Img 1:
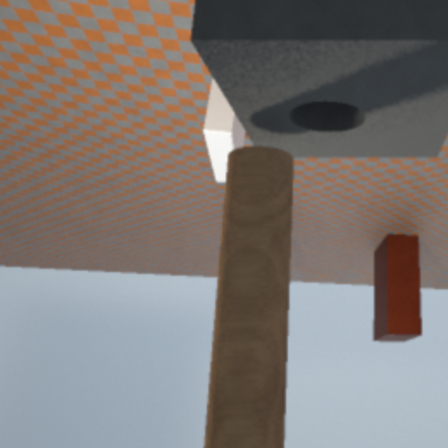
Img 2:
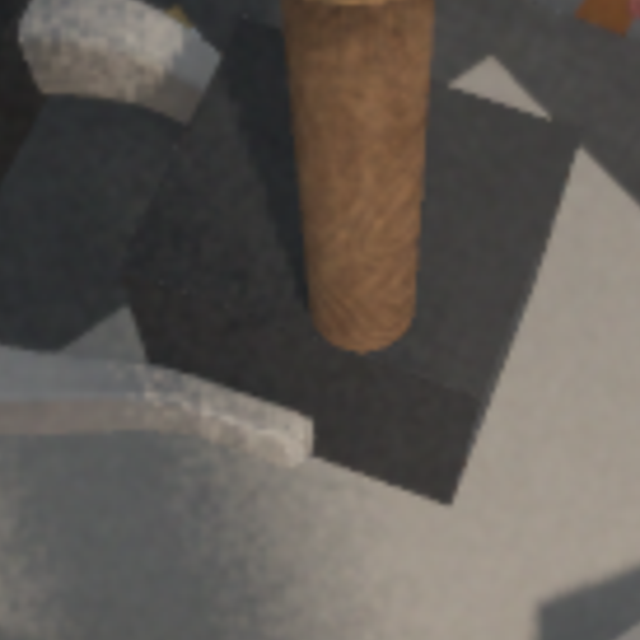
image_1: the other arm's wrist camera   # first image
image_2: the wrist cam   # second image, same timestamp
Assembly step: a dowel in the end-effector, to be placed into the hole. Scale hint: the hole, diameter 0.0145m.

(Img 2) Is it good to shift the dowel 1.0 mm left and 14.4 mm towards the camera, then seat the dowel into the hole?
No. That move goes the wrong way. Shift the dowel 1.0 mm left and 14.4 mm away from the camera. Then guide it straight in.
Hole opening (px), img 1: (327,117)
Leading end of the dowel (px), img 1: (261,158)
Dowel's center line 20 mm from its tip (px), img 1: (255,260)
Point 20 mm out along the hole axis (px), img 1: (325,222)
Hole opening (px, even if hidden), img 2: (357,224)
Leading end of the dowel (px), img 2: (361,304)
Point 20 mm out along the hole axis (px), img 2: (360,136)
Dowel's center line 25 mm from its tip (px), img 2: (360,190)
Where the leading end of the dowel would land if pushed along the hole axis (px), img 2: (360,326)
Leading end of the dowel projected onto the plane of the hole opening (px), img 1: (263,129)
